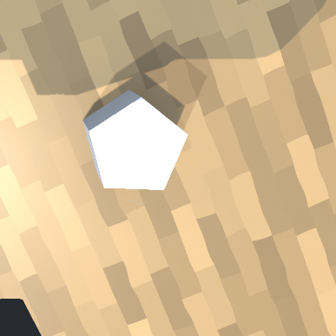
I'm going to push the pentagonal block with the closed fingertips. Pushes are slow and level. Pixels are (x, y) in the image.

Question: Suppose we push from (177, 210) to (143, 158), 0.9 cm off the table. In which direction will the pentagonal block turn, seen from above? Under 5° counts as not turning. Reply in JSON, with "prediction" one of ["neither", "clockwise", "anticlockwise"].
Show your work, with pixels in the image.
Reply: In the image, it goes mostly up.
The center of mass is at (131, 141).
The push's line passes through the center of mass.
Pushing up, through the center of mass, slides it with almost no turn.
Answer: {"prediction": "neither"}
